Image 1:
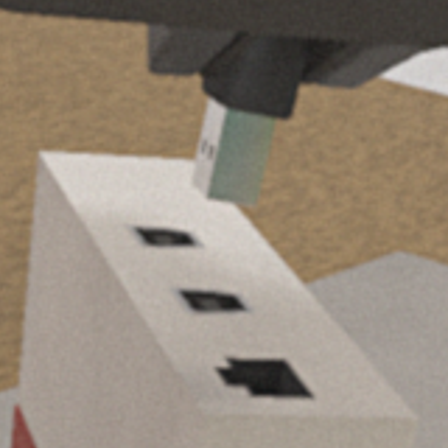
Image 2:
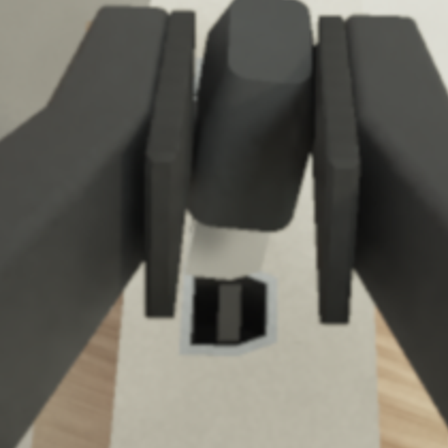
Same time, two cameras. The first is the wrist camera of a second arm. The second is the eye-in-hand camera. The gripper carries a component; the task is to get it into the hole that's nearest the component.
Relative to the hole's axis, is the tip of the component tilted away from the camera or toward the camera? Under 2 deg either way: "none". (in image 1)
toward
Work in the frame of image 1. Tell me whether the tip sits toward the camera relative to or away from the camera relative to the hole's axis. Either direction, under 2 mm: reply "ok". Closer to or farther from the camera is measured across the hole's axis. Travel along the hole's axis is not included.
ok
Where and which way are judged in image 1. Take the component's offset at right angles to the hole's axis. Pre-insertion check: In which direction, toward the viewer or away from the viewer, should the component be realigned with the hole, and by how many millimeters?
Away from the viewer, 1.4 mm
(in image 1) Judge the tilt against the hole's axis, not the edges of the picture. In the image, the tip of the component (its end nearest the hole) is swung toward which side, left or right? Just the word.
left
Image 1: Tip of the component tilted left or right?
Left
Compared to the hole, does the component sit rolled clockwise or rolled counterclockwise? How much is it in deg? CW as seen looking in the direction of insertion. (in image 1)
0 deg
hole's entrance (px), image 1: (213, 301)
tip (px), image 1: (224, 197)
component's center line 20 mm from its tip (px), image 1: (259, 43)
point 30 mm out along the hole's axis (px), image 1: (241, 78)
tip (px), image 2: (224, 244)
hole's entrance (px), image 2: (229, 308)
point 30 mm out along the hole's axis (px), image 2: (233, 143)
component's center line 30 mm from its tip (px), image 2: (269, 40)
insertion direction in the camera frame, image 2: [-0.03, 0.71, 0.71]
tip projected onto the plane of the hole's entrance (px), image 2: (222, 319)
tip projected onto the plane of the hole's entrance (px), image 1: (210, 304)
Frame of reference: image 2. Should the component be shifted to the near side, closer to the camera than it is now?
No
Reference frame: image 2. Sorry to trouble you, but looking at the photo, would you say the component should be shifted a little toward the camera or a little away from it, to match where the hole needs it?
away
